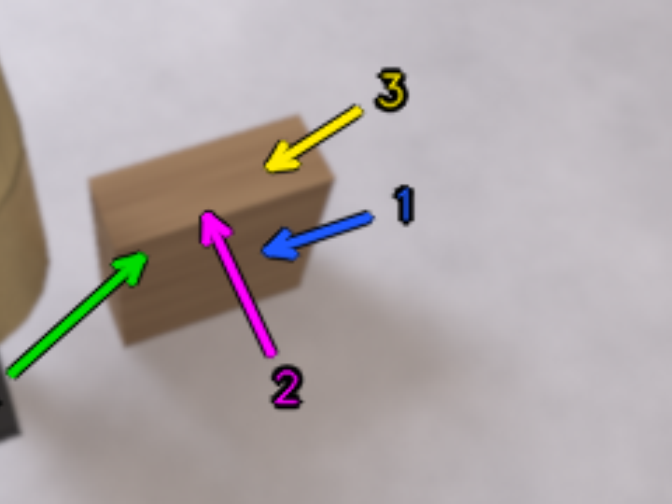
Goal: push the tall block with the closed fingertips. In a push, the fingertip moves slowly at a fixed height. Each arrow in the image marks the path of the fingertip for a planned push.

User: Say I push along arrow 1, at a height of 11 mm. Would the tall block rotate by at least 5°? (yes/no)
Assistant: no
